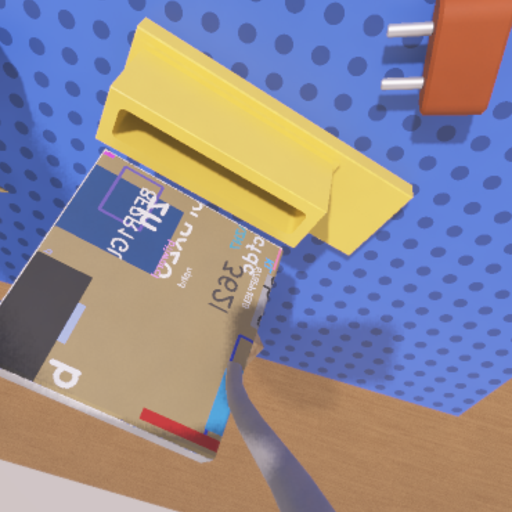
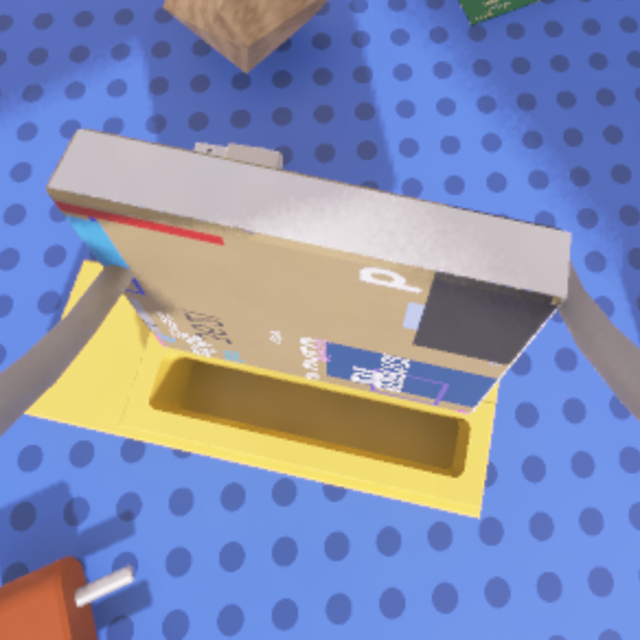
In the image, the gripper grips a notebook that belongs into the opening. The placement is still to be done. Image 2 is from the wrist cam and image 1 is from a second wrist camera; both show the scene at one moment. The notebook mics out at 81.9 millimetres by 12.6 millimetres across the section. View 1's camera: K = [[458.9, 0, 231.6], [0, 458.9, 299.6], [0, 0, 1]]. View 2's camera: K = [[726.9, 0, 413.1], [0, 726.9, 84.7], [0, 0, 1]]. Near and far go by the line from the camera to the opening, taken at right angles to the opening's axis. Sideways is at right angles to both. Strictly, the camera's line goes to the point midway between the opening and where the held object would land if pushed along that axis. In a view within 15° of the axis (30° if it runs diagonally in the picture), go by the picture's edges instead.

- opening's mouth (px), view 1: x=211, y=176
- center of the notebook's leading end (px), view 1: x=194, y=208
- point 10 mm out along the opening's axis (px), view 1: x=205, y=191
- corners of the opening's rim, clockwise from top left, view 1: x=120, y=106, x=308, y=215, x=290, y=235, x=110, y=135
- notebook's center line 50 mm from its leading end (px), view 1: x=146, y=308
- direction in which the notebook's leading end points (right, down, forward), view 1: [0.31, -0.81, 0.49]
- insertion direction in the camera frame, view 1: [0.22, -0.74, 0.63]
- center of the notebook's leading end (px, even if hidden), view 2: x=320, y=355
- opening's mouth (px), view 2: x=309, y=414
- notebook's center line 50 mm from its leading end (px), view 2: x=316, y=293
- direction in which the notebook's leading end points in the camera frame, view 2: [-0.09, 0.56, 0.82]
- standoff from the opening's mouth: 6.2 mm
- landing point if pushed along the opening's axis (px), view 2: x=322, y=357
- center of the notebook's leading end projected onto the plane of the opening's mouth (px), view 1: x=198, y=199
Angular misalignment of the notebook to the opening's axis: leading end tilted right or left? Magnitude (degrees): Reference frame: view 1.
right, 2°
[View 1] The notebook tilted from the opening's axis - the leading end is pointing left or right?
right
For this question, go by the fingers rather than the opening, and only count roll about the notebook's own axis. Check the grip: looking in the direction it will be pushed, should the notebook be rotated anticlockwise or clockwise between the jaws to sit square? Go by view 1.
It should be rotated anticlockwise between the jaws.
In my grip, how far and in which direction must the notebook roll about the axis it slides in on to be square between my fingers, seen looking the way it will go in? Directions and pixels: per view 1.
14° counterclockwise
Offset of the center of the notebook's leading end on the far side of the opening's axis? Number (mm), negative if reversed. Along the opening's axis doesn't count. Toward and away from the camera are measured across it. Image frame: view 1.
14.0
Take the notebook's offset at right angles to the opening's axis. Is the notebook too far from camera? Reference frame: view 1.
Yes
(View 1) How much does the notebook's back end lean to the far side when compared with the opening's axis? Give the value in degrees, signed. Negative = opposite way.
10
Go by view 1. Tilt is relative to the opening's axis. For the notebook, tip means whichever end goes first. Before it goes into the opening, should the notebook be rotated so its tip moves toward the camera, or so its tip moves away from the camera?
It should be rotated so its tip moves away from the camera.
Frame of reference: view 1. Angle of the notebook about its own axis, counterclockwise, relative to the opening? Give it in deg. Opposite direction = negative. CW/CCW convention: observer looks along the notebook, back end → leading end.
0
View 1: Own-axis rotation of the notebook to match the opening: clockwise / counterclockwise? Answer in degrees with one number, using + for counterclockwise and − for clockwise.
0
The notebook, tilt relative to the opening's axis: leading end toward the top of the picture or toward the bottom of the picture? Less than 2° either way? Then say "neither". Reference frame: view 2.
down
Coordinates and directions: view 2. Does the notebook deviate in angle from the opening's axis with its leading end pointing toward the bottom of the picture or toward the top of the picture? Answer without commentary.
down
